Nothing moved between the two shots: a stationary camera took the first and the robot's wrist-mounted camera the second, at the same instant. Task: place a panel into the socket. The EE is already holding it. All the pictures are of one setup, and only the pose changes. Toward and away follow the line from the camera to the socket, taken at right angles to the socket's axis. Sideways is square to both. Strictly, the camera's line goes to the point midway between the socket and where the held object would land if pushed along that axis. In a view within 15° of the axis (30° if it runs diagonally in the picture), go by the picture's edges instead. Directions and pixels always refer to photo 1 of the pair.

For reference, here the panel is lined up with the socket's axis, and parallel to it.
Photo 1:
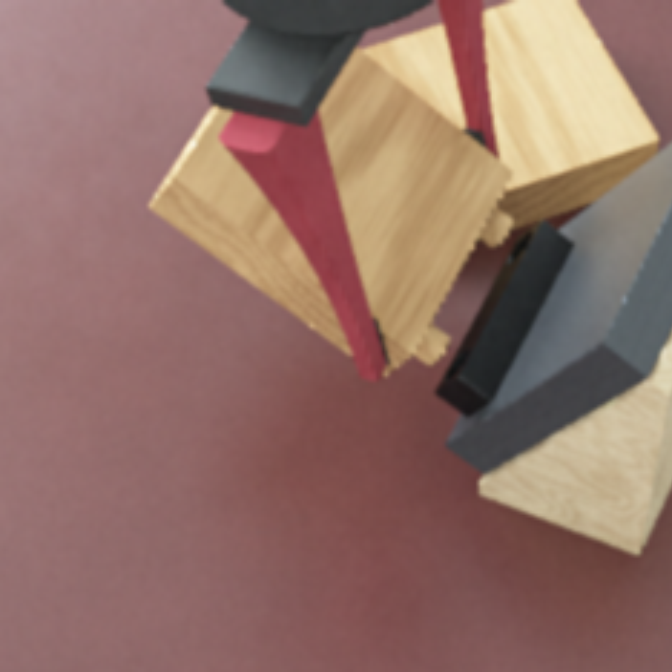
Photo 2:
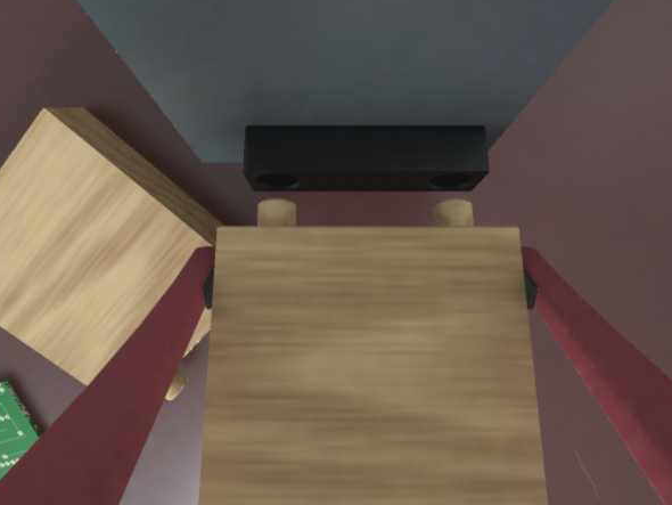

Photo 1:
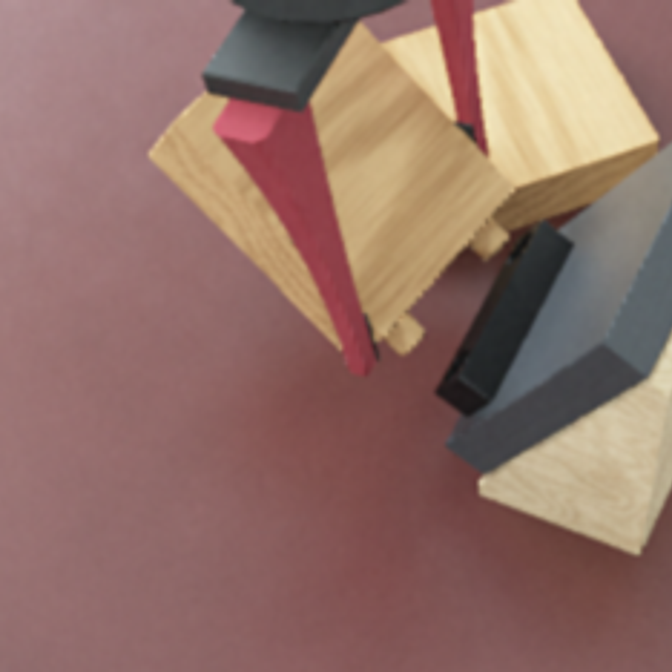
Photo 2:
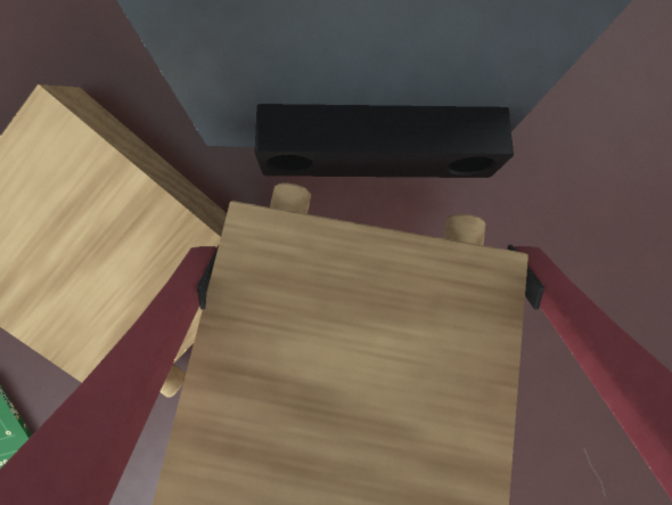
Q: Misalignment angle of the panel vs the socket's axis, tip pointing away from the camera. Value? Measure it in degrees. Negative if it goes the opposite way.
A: -6.0
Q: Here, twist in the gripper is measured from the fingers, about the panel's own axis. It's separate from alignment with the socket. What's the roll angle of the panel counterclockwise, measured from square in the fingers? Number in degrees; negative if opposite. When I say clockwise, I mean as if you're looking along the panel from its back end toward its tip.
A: 0.0
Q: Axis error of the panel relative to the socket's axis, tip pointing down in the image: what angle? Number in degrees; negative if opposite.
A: 8.6
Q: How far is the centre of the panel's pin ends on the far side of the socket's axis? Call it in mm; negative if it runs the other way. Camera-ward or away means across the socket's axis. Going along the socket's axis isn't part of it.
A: 4.3
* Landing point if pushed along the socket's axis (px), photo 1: (478, 312)

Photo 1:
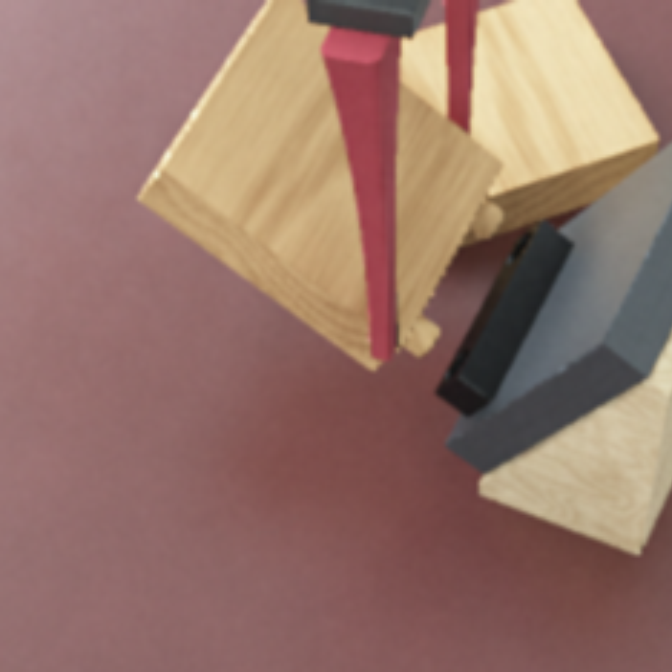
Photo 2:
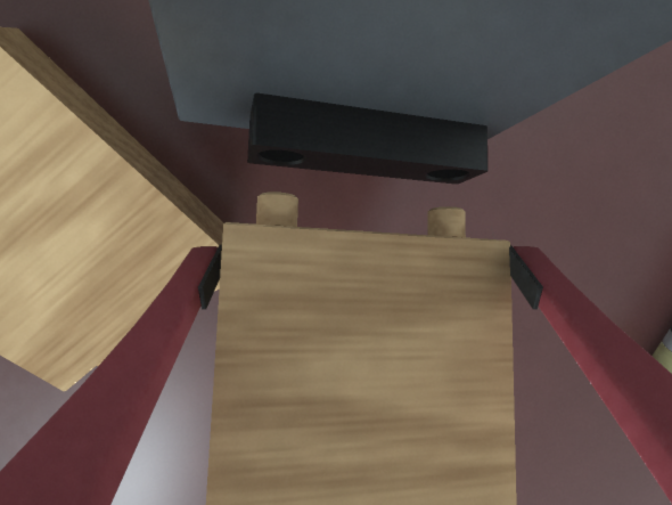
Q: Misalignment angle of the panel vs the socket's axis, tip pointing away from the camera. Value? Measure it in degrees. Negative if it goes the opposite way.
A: -0.1
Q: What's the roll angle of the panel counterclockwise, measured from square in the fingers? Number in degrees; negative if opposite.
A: -15.0
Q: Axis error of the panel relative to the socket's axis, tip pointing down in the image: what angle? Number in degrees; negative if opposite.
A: -0.1
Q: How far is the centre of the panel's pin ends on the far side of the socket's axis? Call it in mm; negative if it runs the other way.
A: 0.3
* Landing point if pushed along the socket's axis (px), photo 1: (489, 304)

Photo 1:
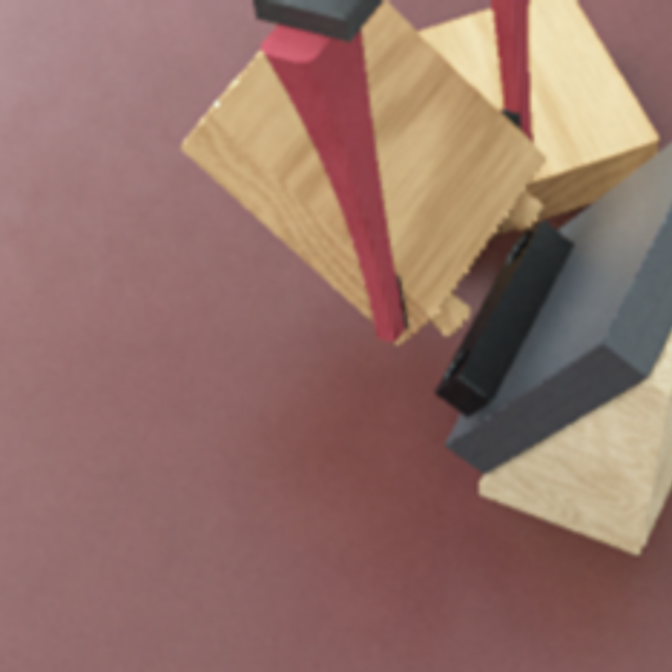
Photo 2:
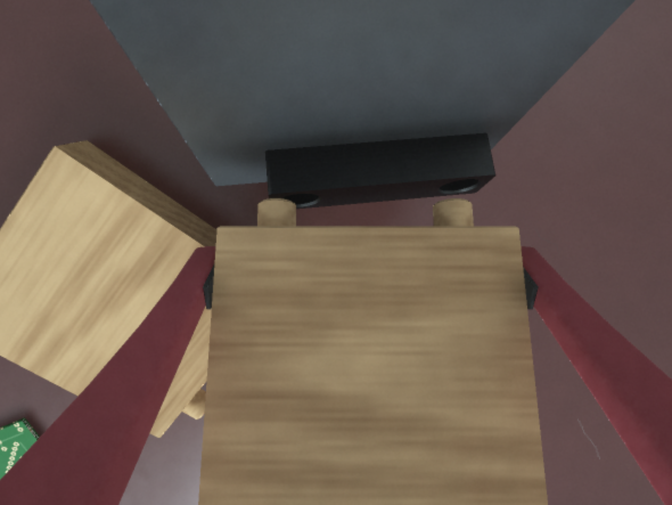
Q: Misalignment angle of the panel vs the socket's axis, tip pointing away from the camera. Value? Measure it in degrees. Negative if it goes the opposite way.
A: -3.3
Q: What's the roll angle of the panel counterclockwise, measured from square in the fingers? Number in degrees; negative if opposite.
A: 0.0
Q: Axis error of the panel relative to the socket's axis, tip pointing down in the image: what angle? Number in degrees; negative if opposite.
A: 5.2
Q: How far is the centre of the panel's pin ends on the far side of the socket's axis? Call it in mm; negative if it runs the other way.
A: -2.1
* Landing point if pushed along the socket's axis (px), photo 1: (509, 280)

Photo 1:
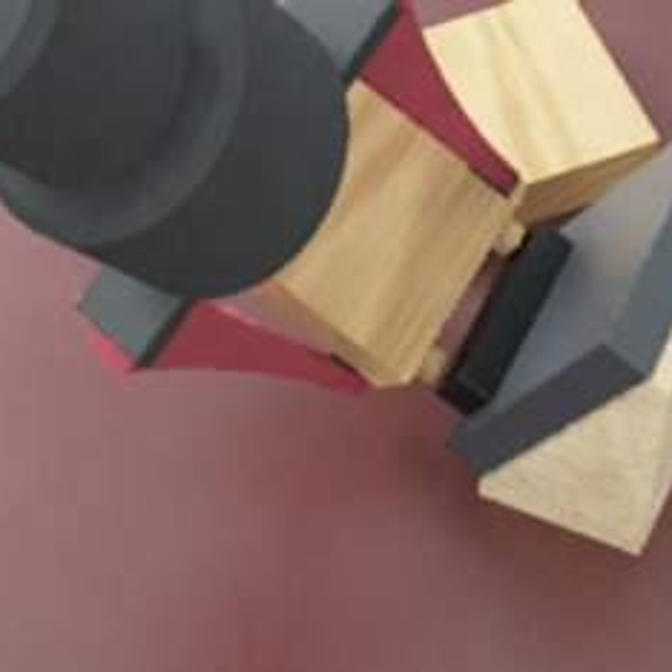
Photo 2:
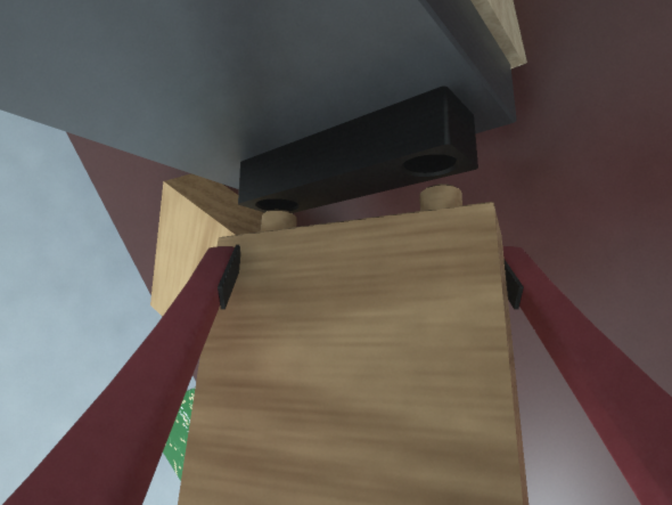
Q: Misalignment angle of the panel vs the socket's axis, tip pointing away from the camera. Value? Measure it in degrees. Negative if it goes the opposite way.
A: 7.4
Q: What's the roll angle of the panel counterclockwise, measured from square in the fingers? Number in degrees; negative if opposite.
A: 24.2
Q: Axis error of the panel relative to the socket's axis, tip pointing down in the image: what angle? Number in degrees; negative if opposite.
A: 2.1
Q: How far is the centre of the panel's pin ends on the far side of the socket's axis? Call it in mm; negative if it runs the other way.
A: 8.4
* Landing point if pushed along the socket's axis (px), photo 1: (478, 307)

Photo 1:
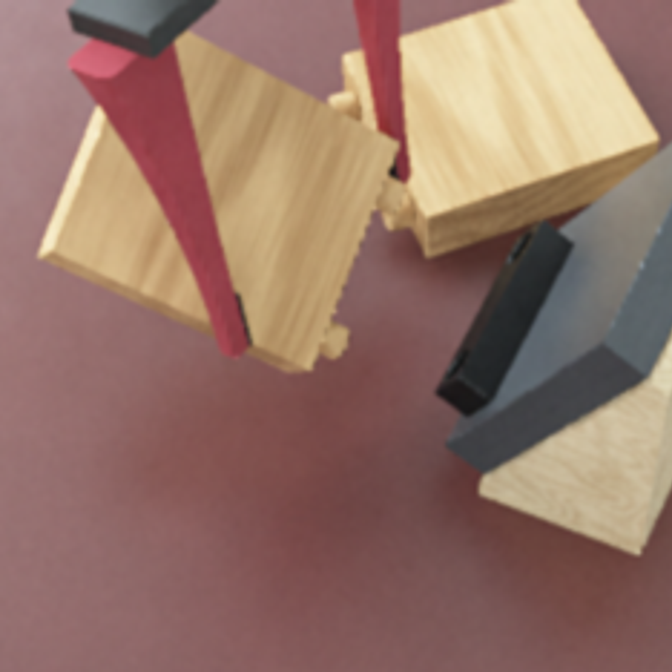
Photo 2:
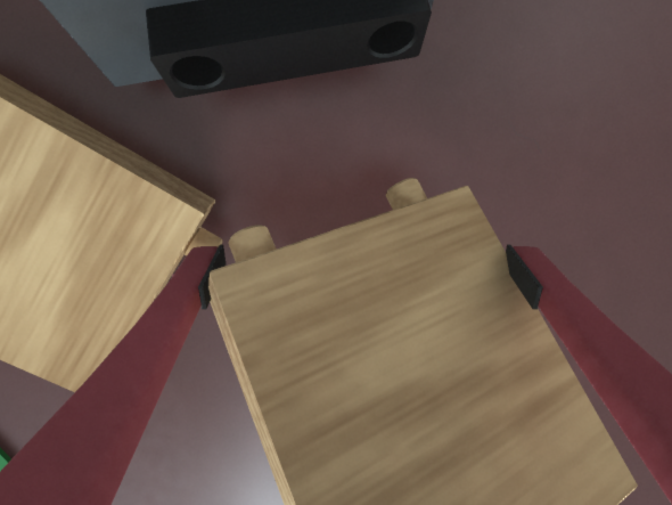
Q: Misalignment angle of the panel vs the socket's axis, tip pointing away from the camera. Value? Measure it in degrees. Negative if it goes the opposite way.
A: 8.0
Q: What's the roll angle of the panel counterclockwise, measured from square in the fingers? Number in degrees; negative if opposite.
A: -18.0
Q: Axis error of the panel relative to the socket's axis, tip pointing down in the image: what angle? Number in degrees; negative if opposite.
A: -10.2
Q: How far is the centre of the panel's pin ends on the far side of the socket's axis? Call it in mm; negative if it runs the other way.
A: 13.9
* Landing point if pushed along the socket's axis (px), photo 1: (452, 334)
